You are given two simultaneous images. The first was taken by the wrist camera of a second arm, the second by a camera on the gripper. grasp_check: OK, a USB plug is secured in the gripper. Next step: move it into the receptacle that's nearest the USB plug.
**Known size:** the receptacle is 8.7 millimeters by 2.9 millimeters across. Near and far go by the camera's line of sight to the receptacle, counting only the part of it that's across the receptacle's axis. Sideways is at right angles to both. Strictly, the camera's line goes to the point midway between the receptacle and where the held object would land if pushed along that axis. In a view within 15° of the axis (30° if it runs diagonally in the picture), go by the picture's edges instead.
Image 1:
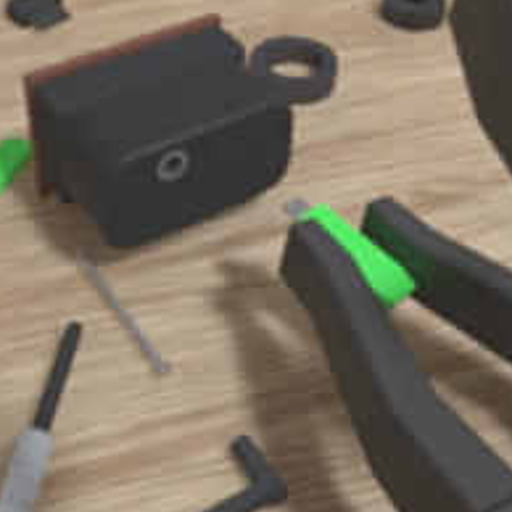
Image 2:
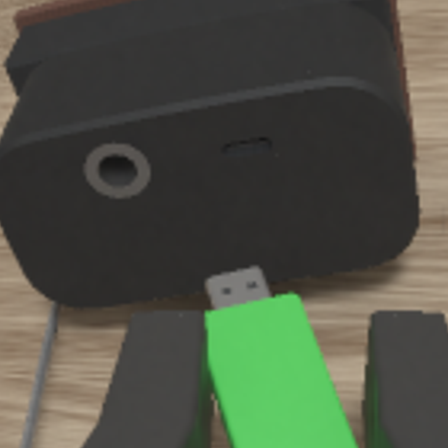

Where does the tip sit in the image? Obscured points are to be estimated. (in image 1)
(290, 202)
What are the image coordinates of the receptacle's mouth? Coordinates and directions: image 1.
(231, 142)
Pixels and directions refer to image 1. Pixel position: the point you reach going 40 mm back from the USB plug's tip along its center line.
(392, 289)
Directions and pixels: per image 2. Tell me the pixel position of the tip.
(233, 276)
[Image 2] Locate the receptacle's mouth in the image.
(247, 147)
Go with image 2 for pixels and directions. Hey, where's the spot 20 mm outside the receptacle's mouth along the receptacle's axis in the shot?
(242, 216)
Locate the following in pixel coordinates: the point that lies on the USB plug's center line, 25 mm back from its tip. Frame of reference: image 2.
(284, 422)
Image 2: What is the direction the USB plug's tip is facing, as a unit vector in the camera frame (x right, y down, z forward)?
[-0.29, -0.83, 0.47]
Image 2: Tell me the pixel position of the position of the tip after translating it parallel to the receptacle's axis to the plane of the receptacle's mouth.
(242, 146)
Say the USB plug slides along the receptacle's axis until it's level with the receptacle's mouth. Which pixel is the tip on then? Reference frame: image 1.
(229, 142)
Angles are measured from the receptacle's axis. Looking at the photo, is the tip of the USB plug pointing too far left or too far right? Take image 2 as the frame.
It's pointing too far left.
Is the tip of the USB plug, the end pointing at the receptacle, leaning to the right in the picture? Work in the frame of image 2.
No
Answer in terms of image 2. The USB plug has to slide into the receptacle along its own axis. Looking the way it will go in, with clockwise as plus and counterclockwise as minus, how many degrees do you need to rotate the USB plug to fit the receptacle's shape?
-11°
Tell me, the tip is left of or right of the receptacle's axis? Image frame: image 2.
left
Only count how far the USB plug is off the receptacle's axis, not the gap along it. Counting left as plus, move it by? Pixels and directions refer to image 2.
-0.8 mm
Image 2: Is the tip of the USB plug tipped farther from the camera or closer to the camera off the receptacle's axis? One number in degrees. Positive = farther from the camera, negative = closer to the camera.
-10
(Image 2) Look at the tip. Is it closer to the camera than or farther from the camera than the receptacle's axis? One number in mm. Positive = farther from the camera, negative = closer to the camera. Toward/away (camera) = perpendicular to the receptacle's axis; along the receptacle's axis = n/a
-0.2
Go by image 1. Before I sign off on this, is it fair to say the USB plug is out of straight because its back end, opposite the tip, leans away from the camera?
Yes
